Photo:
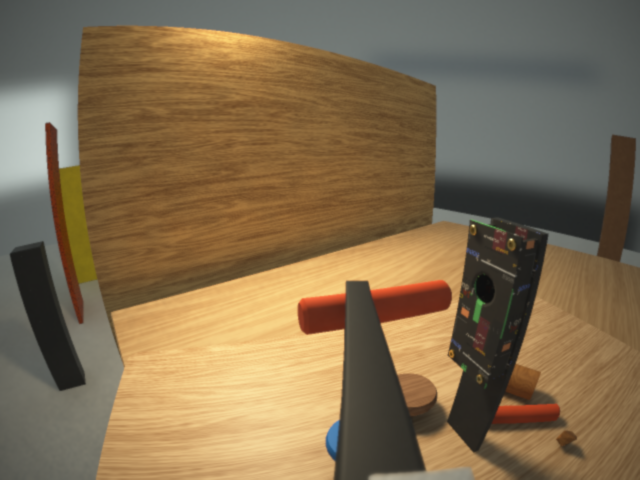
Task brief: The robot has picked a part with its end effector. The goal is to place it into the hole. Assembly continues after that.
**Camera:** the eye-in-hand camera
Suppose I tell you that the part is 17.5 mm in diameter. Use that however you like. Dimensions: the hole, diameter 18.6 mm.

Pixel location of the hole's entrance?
(483, 289)
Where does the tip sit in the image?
(444, 294)
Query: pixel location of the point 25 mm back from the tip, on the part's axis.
(407, 301)
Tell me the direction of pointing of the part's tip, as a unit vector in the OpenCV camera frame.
[0.96, -0.06, 0.27]
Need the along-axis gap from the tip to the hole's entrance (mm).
32.1 mm
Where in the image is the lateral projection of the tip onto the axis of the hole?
(443, 298)
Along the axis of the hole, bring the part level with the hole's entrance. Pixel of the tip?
(484, 285)
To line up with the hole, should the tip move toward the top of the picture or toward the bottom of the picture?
down
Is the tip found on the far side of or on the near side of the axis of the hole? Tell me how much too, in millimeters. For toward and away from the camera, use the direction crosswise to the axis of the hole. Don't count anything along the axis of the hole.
near side, 1.5 mm
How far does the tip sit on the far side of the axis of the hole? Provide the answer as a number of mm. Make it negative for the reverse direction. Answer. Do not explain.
-1.5
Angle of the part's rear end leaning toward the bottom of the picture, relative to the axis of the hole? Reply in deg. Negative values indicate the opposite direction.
-1.1
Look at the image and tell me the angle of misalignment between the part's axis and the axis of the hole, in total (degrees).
1.3°
